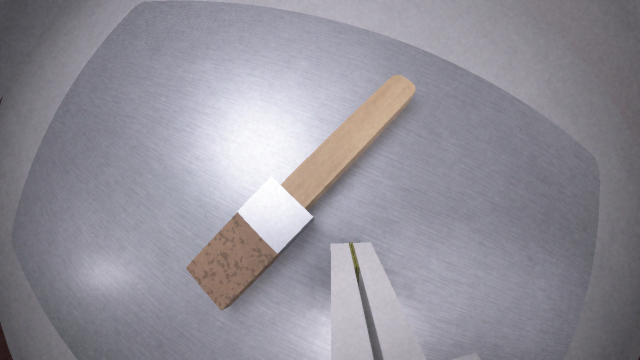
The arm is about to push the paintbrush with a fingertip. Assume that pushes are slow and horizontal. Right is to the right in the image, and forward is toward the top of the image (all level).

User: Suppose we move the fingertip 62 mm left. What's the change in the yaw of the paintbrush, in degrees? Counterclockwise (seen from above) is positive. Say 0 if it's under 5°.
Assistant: -16

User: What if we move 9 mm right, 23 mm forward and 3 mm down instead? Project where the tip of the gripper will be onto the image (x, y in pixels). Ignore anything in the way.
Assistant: (366, 218)
